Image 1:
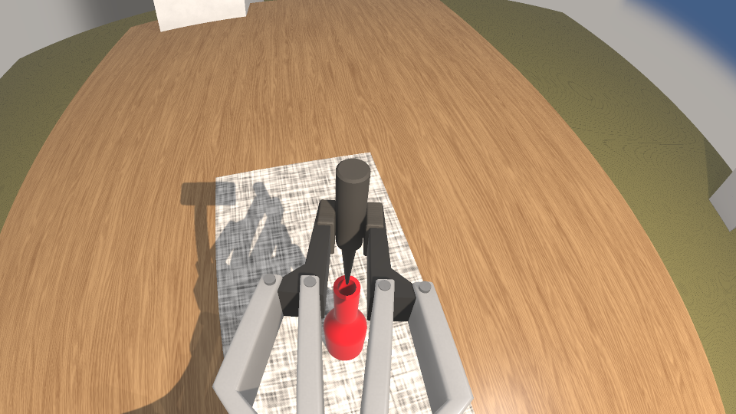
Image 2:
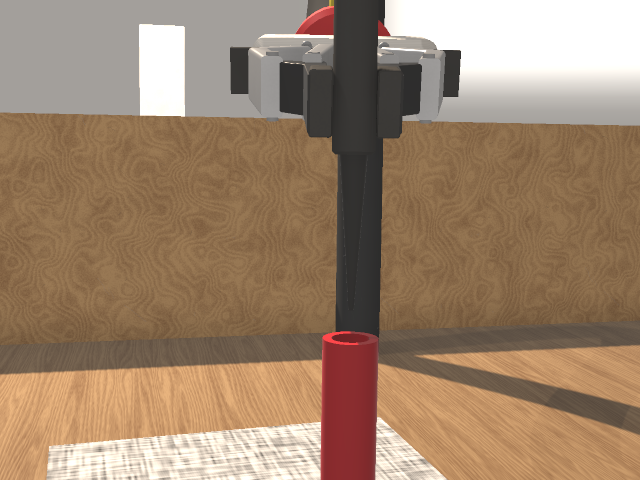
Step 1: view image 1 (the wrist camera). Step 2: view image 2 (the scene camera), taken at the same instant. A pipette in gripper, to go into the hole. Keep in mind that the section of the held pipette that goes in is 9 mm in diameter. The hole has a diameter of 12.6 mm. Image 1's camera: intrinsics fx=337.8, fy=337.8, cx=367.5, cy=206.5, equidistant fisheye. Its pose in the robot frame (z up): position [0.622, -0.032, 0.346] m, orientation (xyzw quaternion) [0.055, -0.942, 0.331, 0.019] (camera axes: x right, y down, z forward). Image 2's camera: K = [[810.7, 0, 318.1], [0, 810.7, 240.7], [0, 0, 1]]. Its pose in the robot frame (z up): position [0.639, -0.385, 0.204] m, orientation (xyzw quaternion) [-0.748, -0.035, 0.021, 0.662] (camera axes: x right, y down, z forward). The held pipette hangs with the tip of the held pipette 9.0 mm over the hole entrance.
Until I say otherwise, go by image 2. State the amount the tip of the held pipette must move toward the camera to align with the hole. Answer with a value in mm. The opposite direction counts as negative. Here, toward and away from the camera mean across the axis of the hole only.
2
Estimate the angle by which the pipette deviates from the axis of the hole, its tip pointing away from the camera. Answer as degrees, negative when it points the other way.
0
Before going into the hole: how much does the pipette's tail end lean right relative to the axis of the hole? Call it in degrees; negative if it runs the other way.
0
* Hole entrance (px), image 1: (346, 287)
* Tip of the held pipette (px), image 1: (347, 283)
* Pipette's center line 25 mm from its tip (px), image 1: (348, 265)
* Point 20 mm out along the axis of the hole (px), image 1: (347, 273)
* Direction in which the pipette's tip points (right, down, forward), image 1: [-0.07, 0.62, 0.78]
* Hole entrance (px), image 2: (350, 338)
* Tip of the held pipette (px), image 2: (350, 309)
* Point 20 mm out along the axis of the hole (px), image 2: (351, 277)
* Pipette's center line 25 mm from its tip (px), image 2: (352, 233)
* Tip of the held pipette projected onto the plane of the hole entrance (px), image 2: (350, 336)
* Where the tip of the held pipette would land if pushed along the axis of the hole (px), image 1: (346, 289)
